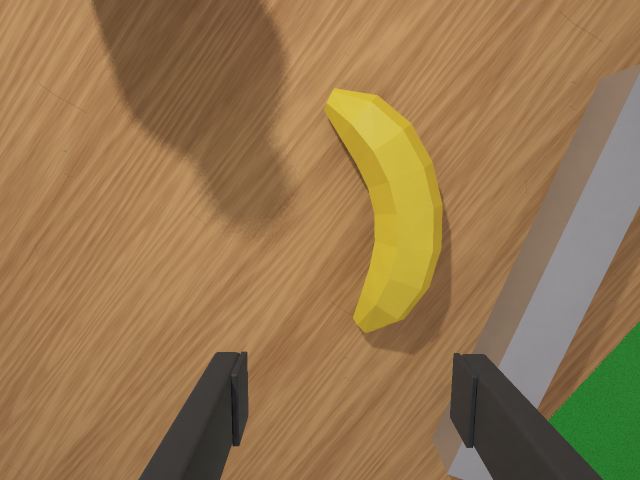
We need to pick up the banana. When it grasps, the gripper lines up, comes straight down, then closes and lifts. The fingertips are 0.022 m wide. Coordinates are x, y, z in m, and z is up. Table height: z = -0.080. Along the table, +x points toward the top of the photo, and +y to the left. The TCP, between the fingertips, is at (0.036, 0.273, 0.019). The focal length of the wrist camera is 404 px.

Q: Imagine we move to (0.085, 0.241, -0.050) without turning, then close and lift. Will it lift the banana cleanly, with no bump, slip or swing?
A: No
